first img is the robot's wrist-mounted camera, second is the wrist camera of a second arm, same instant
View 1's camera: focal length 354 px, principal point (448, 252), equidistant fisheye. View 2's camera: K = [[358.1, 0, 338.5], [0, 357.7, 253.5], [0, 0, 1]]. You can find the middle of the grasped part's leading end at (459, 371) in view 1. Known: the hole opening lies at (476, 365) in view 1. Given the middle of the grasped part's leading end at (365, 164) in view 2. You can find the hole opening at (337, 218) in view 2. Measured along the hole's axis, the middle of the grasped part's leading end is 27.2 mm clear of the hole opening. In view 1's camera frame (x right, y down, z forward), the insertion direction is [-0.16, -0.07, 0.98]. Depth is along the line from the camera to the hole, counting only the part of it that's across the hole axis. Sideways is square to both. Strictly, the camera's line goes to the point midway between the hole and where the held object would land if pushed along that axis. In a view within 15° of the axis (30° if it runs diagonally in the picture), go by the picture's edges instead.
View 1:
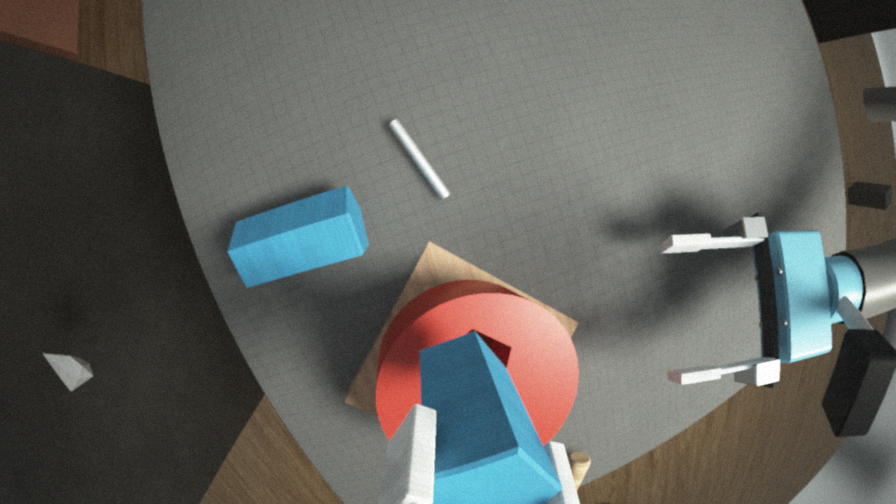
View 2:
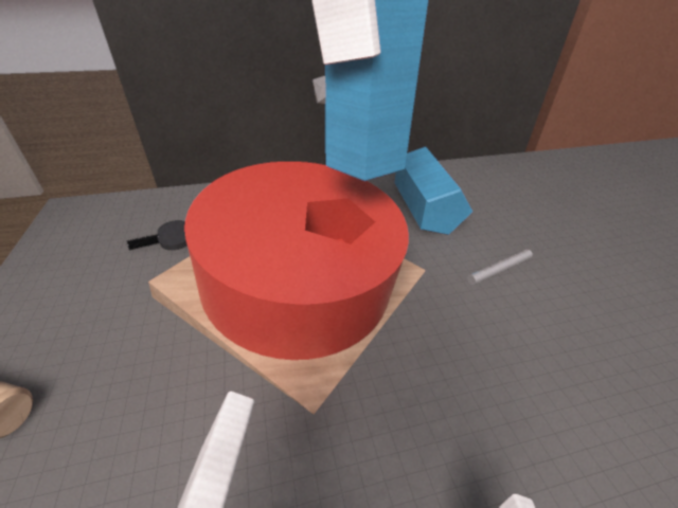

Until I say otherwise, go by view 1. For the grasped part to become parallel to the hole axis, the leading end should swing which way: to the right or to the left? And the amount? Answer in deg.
7° left

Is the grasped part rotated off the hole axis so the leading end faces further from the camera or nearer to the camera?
Nearer

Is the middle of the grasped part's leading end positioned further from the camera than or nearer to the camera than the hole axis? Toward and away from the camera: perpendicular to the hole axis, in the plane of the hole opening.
Nearer

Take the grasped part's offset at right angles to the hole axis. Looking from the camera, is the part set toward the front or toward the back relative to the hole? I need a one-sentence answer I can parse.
It is set toward the front.

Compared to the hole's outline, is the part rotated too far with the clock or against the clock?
with

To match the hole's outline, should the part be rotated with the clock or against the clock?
against

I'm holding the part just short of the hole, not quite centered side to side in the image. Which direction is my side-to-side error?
Leftward.

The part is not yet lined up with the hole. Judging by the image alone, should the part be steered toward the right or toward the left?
Toward the right
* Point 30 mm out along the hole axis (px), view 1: (492, 390)
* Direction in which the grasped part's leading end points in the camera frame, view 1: [-0.08, -0.19, 0.98]
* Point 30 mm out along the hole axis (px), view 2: (344, 170)
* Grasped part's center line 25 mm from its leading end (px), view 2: (368, 115)
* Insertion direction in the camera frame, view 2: [-0.12, 0.72, 0.69]
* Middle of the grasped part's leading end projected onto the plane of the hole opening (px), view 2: (357, 206)
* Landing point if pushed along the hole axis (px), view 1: (449, 350)
